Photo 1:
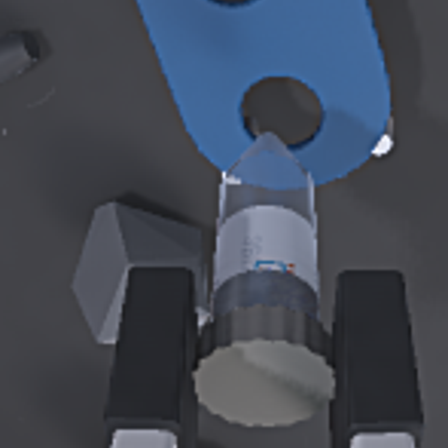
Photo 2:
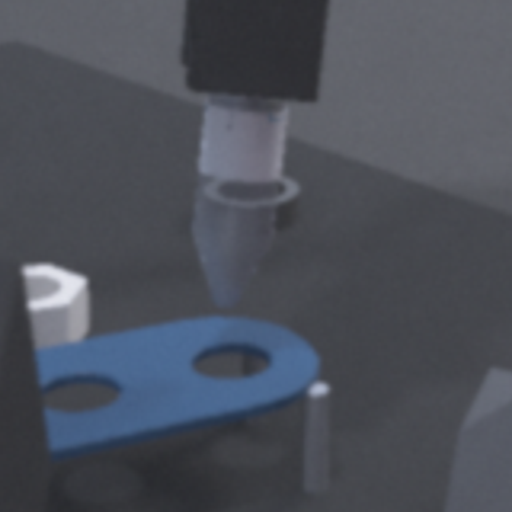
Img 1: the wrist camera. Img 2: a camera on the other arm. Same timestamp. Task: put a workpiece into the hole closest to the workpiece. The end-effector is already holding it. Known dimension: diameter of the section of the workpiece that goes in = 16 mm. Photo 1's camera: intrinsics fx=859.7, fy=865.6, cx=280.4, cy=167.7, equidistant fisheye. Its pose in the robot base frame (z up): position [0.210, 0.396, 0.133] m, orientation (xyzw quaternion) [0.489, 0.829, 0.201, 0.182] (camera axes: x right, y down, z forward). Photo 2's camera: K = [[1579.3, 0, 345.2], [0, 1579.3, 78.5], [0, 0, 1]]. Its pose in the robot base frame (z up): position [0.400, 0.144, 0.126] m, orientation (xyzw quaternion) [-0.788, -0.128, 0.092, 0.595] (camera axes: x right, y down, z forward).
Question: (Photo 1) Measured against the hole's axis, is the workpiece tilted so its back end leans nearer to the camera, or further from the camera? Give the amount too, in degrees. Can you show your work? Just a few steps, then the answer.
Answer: If it were straight, the workpiece would be seen about 30° from end-on
It's seen about 37° from end-on
Its back end leans 37 - 30 = 7° further from the camera, so its tip points nearer to the camera
Answer: Further, 7 degrees
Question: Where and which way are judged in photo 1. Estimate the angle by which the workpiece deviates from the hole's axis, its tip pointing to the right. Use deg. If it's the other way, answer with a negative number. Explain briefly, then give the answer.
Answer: Tip at (268, 141)
50 mm back along its center line: (264, 352)
If it were straight, that would be at (225, 318)
The difference has a component of 46.9 px to the right
At about 7.16 px/mm, that's 46.9 / 7.16 = 6.6 mm
Its back end leans asin(6.6 / 50) = 8° that way, so its tip points to the left
Answer: -8
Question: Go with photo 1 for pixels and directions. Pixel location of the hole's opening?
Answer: (280, 114)
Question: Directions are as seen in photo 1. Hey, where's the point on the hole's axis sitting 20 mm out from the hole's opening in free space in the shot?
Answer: (268, 166)
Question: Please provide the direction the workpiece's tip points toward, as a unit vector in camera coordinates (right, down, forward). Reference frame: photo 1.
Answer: [0.00, -0.62, 0.78]
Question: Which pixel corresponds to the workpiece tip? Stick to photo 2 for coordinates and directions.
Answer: (225, 304)
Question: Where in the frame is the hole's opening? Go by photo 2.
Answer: (230, 360)
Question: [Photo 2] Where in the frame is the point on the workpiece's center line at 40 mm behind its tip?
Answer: (246, 111)
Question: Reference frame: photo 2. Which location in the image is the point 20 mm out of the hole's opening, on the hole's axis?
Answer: (229, 269)
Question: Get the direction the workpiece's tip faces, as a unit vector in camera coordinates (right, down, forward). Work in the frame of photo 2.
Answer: [-0.12, 0.98, 0.15]
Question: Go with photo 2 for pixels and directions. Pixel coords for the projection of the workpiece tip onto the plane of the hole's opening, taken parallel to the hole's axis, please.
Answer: (225, 362)
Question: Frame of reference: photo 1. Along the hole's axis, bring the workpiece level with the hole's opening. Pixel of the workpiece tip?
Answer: (275, 109)
